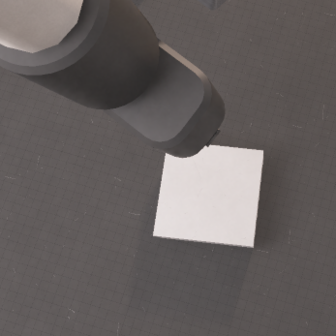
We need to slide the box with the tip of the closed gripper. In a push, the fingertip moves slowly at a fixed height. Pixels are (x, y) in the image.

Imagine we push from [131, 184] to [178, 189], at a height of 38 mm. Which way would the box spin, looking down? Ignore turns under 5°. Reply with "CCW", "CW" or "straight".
straight
